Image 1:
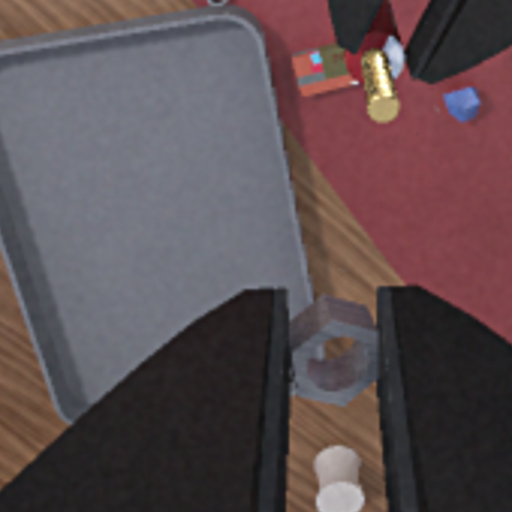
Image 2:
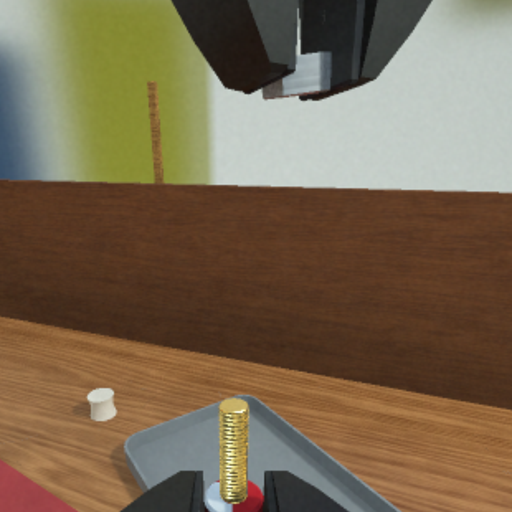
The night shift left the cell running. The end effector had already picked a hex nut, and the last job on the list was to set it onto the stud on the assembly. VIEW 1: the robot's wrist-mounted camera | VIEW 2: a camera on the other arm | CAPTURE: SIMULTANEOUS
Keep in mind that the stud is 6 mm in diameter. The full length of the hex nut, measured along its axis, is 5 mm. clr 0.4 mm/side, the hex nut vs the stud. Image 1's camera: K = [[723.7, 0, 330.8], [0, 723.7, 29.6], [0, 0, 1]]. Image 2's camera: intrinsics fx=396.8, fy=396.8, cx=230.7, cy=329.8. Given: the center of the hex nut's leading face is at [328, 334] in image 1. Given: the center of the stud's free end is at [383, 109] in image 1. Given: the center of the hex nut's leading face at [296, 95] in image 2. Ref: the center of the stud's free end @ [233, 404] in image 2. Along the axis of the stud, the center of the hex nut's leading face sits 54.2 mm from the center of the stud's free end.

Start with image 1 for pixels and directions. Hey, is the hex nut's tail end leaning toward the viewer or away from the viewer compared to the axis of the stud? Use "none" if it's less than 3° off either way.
toward
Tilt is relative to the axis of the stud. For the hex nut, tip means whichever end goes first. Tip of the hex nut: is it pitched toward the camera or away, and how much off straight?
Away, 7.4°
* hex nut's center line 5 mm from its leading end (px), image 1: [338, 363]
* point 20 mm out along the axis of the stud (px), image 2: [234, 305]
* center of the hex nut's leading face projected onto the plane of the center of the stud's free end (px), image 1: [324, 107]
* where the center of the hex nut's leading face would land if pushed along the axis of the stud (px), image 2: [283, 395]
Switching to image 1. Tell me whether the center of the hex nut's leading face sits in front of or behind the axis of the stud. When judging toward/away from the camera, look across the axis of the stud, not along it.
in front
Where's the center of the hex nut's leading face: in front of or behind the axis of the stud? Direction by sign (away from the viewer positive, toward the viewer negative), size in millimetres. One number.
-1.6
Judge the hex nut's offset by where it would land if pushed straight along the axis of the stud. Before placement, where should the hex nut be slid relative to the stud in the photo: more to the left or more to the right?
It should be slid more to the right.
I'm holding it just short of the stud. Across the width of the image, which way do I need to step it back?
To the right.
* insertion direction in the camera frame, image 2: [0.00, 0.95, 0.31]
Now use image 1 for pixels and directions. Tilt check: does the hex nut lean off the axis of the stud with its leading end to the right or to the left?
left
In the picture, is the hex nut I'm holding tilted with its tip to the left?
Yes
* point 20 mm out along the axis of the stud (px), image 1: [394, 170]
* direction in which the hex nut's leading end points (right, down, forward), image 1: [-0.21, -0.23, 0.95]
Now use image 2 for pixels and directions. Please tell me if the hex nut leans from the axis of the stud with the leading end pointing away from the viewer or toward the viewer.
away
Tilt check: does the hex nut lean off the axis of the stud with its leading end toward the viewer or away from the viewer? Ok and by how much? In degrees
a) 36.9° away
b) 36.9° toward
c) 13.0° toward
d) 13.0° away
d
